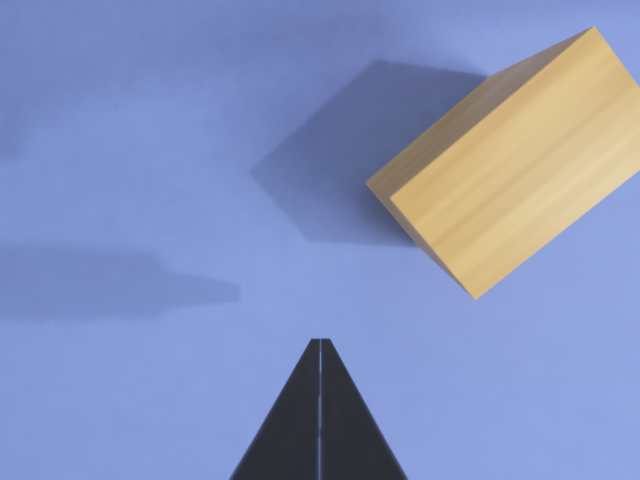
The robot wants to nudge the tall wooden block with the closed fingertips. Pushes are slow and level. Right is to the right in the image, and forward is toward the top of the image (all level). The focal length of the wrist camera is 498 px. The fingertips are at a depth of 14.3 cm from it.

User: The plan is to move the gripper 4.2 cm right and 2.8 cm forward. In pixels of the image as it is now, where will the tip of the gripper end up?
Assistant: (470, 253)

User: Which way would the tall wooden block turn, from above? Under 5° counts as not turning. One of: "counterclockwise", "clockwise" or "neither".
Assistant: counterclockwise

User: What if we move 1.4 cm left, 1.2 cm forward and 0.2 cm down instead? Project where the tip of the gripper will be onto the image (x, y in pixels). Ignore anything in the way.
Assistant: (272, 304)

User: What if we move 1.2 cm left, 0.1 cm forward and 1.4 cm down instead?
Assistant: (281, 327)
